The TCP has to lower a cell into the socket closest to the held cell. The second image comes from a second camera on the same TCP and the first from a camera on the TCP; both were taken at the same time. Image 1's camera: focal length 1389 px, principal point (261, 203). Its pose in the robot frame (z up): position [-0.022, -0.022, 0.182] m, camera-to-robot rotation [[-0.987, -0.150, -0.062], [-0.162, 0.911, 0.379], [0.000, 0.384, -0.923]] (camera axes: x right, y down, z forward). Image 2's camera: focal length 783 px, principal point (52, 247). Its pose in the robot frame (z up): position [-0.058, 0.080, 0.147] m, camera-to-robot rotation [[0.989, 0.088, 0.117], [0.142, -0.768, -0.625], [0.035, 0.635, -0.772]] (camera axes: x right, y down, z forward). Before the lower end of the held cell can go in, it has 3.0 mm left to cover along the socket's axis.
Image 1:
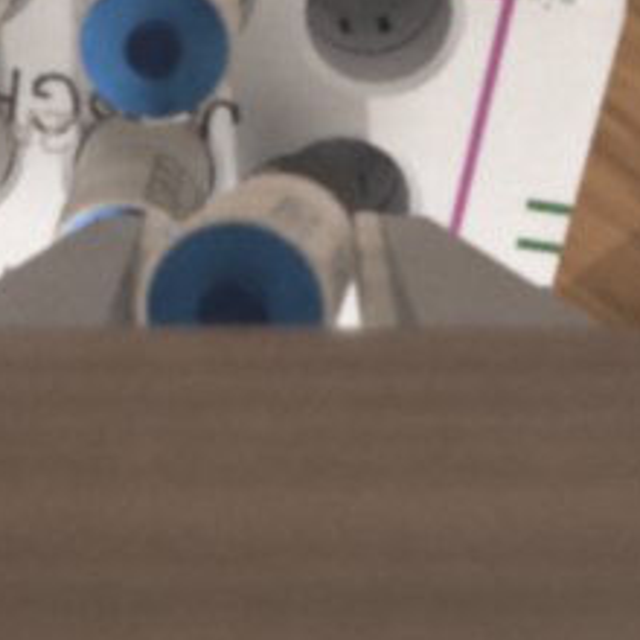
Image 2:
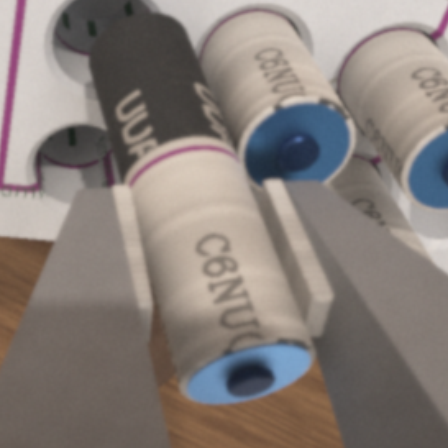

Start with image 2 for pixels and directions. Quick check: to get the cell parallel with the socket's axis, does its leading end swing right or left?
right

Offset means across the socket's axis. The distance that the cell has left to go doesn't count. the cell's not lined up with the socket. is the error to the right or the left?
to the right

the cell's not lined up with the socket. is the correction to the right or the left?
to the left

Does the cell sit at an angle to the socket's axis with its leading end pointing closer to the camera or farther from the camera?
closer

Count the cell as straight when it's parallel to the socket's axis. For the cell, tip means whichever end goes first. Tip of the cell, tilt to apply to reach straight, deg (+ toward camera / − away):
-17°
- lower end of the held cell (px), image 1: (302, 218)
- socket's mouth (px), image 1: (341, 207)
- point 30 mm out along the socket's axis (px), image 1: (358, 339)
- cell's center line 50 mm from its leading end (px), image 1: (234, 311)
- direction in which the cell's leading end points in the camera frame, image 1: [0.13, -0.12, 0.98]
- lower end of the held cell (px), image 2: (138, 52)
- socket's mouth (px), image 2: (106, 44)
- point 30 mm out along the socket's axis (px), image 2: (129, 160)
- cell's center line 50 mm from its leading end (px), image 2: (248, 376)
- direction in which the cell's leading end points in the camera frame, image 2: [-0.16, -0.81, 0.57]
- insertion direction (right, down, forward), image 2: [-0.03, -0.63, 0.77]
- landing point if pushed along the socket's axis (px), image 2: (135, 43)
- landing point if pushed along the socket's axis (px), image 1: (302, 208)

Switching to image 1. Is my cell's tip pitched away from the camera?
Yes.

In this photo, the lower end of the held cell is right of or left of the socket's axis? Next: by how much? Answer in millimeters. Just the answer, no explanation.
left, 4.2 mm
